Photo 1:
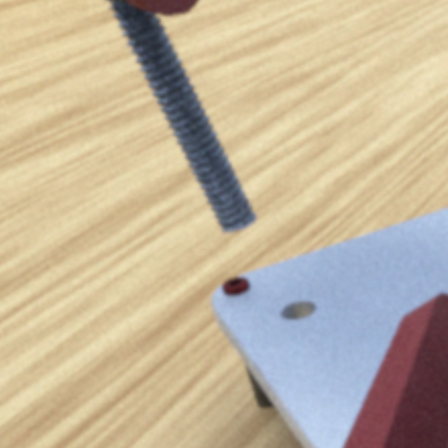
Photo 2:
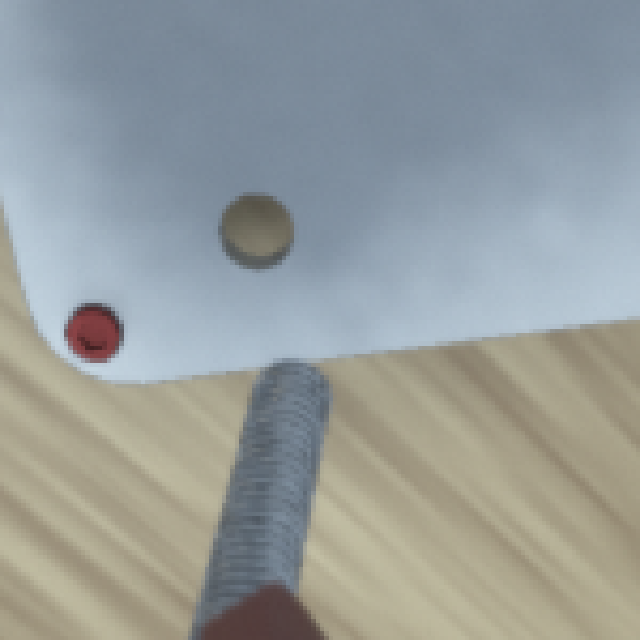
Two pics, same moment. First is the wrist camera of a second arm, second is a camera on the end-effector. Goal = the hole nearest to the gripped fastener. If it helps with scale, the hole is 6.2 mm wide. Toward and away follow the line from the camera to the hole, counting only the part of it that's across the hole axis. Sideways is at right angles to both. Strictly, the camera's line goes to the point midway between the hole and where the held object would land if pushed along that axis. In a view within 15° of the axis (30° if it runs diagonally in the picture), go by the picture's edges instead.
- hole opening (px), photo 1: (298, 310)
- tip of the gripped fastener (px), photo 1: (240, 224)
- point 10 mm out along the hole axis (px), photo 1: (285, 261)
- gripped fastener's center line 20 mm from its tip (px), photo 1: (181, 106)
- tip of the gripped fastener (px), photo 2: (292, 392)
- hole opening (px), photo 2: (256, 232)
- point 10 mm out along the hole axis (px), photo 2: (249, 270)
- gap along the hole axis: 19.9 mm
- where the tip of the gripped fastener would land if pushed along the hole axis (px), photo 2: (300, 301)
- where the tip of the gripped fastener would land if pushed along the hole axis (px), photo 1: (269, 329)
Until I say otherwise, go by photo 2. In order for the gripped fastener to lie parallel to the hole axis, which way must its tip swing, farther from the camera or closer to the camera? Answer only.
farther
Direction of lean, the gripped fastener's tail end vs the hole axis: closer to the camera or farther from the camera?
farther
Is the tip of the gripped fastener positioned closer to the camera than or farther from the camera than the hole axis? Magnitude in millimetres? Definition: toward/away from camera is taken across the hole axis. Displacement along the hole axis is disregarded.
5.2 mm farther
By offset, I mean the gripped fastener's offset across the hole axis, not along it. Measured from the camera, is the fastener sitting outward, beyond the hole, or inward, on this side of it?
Outward
